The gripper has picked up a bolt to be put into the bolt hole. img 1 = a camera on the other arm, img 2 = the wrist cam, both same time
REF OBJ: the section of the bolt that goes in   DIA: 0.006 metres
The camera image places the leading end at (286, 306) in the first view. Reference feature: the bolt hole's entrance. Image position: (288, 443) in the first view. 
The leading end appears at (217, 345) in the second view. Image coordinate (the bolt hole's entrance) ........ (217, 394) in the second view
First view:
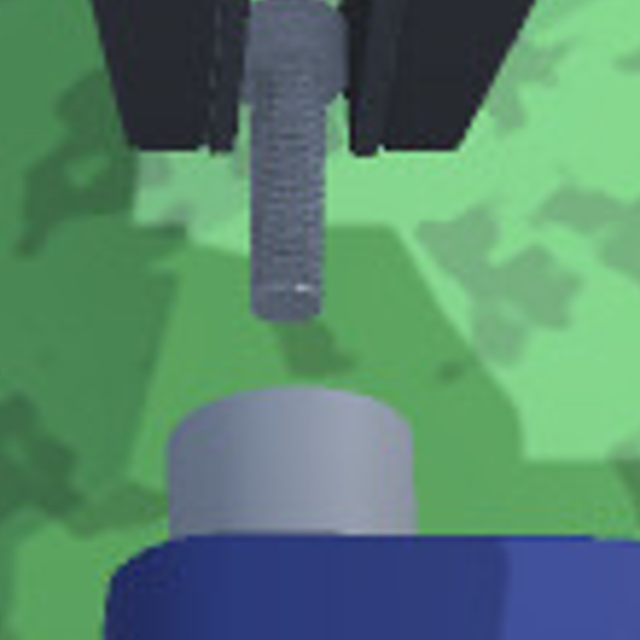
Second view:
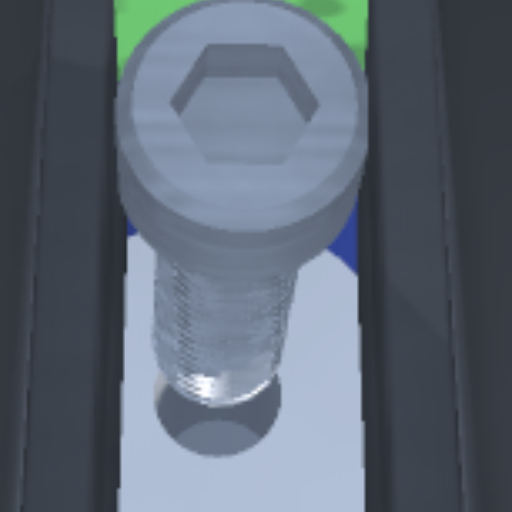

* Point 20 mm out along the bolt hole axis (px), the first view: (281, 217)
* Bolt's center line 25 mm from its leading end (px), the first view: (288, 37)
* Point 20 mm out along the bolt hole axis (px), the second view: (217, 251)
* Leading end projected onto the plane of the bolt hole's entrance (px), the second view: (218, 419)
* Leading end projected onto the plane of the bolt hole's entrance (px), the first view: (290, 436)

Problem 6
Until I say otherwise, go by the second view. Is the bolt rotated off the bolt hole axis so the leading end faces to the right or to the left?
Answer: Left

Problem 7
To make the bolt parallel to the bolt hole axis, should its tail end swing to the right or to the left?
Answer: Left

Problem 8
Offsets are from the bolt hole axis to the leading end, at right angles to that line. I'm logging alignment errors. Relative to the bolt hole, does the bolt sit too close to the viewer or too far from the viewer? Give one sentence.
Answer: It sits too close to the viewer.

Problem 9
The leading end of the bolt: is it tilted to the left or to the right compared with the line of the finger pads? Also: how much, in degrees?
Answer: Left, 3°

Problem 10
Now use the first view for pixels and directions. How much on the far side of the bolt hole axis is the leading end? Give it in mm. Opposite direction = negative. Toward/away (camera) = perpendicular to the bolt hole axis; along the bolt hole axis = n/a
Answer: -1
